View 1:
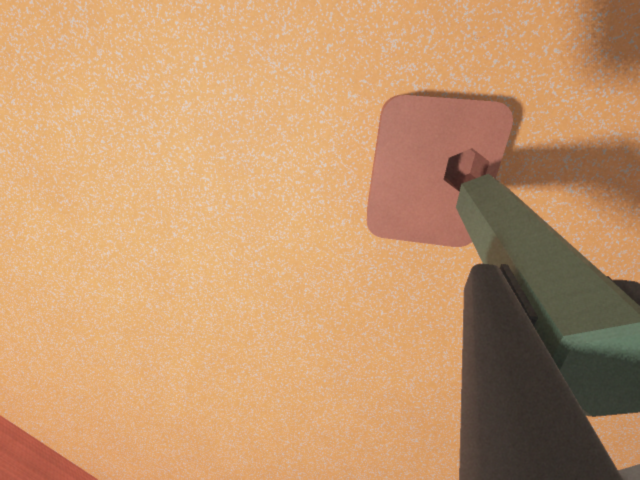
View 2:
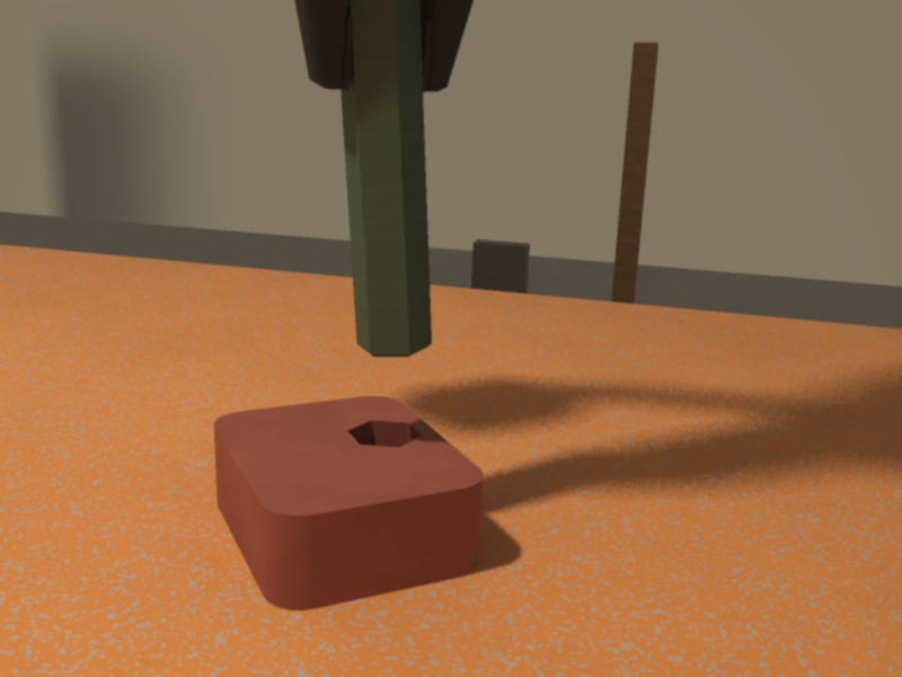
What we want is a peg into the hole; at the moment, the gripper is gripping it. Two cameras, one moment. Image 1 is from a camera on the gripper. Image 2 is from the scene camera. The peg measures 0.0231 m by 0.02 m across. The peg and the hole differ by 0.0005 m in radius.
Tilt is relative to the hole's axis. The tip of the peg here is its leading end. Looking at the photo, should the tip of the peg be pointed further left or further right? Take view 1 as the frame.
It should be pointed further left.

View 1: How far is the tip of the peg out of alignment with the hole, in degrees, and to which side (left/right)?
4.3 degrees, right

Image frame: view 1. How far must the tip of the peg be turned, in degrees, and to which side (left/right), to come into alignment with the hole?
4.3 degrees, left

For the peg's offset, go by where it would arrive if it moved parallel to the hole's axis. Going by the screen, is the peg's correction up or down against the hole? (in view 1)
The correction is up on the screen.

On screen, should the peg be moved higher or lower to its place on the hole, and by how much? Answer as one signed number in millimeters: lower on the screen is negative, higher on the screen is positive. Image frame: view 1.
+5.8 mm

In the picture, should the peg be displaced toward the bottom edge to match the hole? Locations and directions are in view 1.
No
